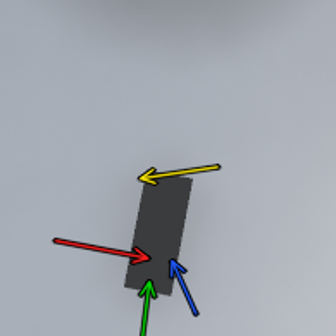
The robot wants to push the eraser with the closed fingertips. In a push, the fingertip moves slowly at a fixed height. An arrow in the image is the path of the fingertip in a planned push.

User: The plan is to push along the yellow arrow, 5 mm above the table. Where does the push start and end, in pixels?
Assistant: From (217, 167) to (140, 178)

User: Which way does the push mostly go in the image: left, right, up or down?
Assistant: left

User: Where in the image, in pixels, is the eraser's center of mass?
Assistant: (158, 233)

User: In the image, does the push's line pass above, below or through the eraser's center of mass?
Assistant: Above it

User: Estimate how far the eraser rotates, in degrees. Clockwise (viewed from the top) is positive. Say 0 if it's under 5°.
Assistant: -46
